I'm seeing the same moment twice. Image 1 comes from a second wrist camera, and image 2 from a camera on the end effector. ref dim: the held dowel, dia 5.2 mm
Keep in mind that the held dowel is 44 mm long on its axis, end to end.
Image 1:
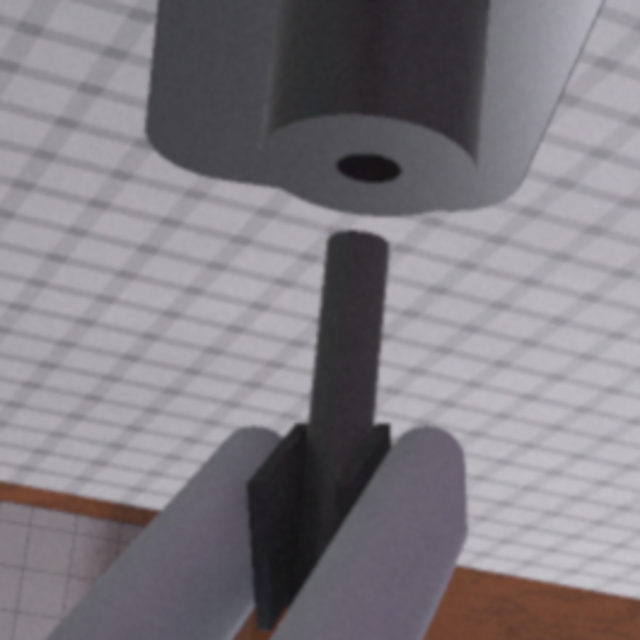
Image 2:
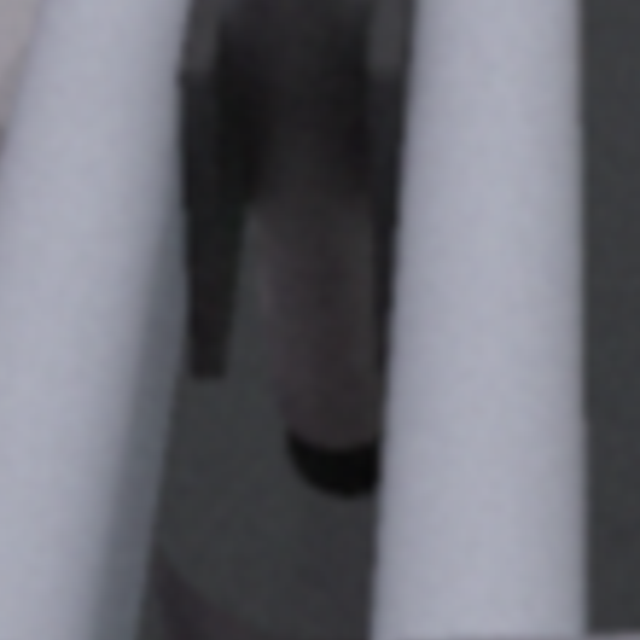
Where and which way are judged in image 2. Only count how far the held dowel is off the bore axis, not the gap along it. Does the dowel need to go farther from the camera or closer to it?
Farther from the camera, by 1.3 mm.
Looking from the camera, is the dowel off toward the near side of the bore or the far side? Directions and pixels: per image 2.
Near side
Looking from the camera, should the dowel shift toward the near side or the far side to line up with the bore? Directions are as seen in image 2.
Far side
